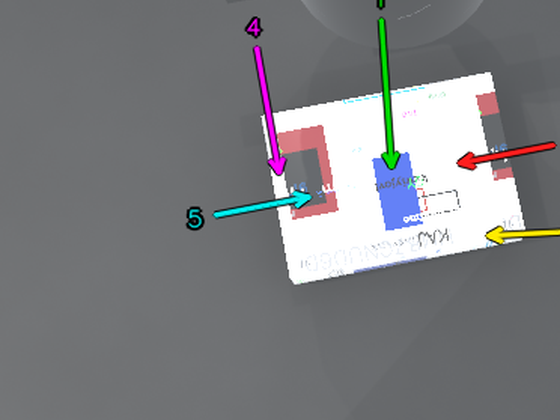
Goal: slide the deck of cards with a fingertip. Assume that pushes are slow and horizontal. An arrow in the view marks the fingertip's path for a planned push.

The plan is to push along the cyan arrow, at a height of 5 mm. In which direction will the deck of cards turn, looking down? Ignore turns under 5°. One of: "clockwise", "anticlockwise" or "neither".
neither
